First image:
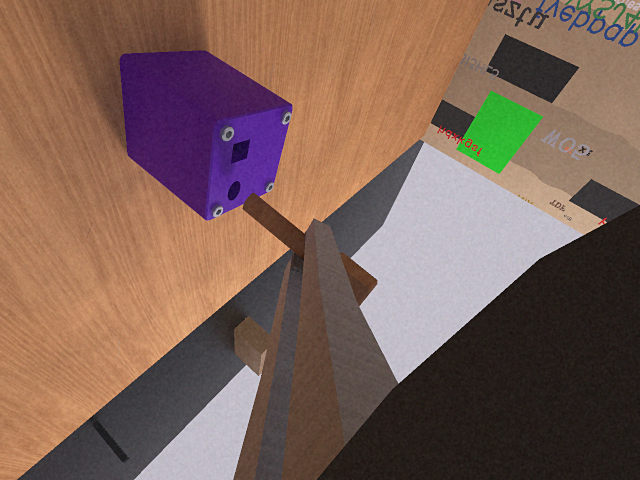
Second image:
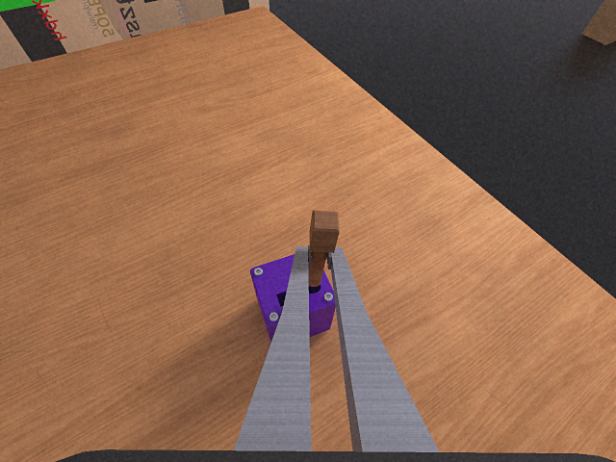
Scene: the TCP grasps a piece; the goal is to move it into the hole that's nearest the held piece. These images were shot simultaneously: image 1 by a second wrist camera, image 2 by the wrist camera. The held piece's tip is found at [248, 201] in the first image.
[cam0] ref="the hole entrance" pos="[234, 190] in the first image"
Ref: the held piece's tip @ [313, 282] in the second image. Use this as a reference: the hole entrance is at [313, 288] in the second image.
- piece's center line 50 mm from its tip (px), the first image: [334, 271]
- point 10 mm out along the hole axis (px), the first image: [249, 202]
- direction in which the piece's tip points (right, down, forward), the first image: [-0.76, -0.61, 0.21]
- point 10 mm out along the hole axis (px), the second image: [314, 281]
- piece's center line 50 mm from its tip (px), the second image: [322, 239]
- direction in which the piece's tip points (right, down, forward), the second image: [-0.08, 0.60, 0.80]
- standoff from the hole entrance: 9.6 mm
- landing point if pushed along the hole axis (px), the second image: [312, 288]
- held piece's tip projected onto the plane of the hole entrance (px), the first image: [233, 189]

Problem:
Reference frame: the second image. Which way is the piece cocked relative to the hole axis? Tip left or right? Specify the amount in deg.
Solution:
left, 3 degrees

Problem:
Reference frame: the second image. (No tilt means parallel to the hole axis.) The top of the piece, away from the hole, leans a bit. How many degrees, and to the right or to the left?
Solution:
3° to the right

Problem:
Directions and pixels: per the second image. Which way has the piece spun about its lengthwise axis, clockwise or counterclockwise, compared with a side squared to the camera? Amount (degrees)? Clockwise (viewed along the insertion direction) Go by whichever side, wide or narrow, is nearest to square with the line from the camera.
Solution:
counterclockwise, 10 degrees

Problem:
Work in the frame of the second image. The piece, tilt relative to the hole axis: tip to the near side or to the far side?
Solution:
near side

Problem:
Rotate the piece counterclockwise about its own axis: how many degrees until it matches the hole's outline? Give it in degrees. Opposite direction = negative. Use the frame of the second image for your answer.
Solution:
22

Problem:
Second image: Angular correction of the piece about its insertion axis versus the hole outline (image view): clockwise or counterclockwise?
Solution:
counterclockwise

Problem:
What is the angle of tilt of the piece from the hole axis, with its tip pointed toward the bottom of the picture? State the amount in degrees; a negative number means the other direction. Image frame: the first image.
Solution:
-2

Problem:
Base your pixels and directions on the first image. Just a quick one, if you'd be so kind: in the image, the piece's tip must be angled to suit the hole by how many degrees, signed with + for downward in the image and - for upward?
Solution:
+2°

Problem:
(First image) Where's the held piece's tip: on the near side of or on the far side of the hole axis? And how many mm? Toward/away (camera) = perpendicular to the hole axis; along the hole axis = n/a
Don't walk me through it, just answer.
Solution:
near side, 0.6 mm
